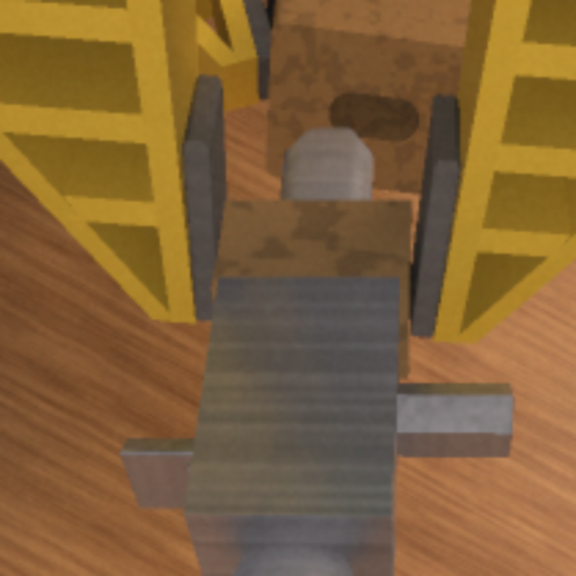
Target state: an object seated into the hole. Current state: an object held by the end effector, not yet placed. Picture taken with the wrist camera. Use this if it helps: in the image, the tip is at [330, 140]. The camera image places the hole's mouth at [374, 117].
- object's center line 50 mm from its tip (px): [296, 555]
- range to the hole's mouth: 12.2 cm
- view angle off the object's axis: 36°
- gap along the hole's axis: 4 mm
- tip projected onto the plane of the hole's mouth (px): [332, 112]
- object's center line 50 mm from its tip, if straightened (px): [298, 569]
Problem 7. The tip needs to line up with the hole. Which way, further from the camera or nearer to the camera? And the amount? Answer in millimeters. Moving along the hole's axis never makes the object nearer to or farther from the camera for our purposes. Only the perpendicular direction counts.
0 mm
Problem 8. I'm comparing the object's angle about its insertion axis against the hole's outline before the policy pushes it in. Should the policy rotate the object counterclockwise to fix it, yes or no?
No.
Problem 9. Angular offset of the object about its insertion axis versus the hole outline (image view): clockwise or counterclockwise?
counterclockwise
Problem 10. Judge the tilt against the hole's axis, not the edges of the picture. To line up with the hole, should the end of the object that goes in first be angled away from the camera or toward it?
toward
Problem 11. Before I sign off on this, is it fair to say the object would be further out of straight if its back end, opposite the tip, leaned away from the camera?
No
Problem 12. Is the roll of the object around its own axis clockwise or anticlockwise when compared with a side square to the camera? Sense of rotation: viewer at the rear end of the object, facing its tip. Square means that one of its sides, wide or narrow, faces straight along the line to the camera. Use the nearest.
anticlockwise
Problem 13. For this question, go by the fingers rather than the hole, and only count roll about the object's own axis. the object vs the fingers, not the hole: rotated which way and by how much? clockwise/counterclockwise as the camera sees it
counterclockwise, 6°
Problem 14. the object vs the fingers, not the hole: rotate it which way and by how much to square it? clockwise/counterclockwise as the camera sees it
clockwise, 6°
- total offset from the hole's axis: 4 mm
